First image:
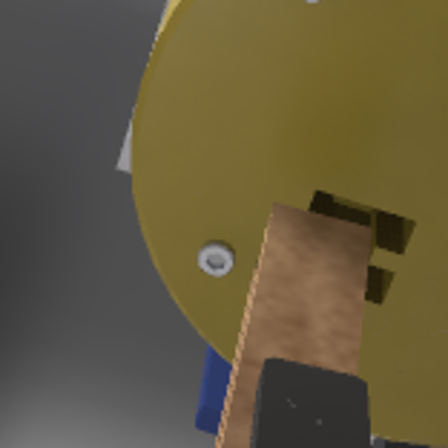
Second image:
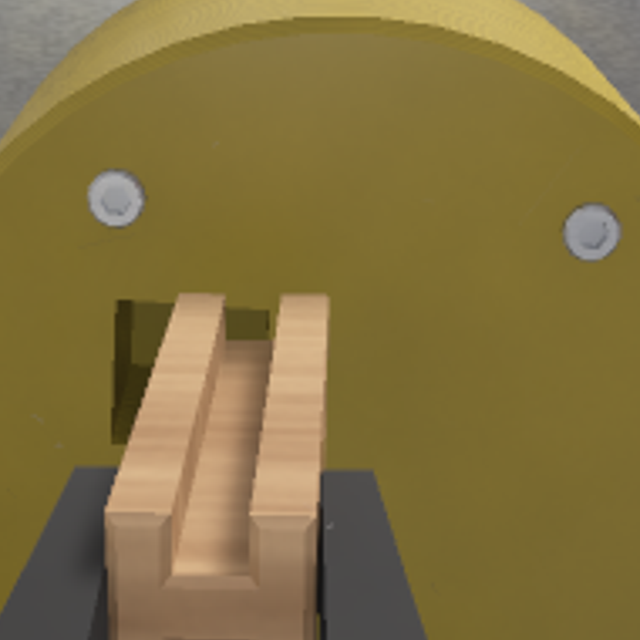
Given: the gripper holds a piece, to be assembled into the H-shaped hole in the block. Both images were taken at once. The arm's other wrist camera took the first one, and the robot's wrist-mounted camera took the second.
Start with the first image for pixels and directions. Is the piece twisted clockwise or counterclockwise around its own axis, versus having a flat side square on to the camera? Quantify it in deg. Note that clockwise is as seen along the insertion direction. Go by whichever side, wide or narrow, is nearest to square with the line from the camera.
6 degrees clockwise
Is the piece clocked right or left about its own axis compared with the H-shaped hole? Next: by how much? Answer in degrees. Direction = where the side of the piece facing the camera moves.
4 degrees left
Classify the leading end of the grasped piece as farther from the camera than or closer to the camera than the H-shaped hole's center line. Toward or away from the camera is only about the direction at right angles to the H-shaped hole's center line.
Closer
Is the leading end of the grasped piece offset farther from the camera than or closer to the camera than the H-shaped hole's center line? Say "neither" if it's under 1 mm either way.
Closer
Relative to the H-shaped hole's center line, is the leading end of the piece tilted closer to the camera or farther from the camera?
Closer
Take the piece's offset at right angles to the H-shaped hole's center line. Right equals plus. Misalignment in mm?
-4.0 mm
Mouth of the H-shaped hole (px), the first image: (349, 248)
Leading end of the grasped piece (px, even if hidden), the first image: (311, 253)
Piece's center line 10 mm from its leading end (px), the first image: (301, 310)
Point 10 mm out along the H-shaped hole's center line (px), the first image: (345, 299)
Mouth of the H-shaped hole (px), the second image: (188, 378)
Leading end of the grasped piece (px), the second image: (254, 364)
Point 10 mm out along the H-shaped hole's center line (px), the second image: (181, 424)
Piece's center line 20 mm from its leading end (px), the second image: (236, 465)
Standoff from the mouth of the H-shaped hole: 11.2 mm
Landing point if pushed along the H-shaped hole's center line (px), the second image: (257, 315)
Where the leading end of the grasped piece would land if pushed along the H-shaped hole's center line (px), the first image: (317, 197)
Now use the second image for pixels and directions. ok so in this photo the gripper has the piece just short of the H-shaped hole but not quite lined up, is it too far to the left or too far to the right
too far to the right
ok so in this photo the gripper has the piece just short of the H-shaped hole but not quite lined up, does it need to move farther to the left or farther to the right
farther to the left
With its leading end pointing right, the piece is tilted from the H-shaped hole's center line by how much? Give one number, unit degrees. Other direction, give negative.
2
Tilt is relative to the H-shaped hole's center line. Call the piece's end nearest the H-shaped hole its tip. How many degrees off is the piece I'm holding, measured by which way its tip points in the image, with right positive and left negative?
2°
